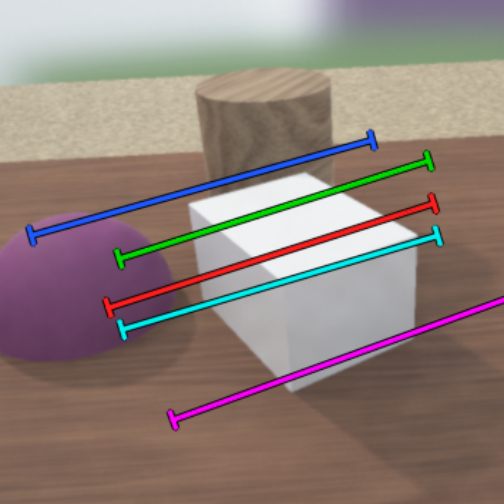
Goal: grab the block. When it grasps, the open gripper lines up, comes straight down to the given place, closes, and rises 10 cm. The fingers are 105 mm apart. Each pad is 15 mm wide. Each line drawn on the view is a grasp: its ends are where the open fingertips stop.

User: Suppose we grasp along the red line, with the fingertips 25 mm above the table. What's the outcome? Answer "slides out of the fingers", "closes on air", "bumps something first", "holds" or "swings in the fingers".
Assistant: holds
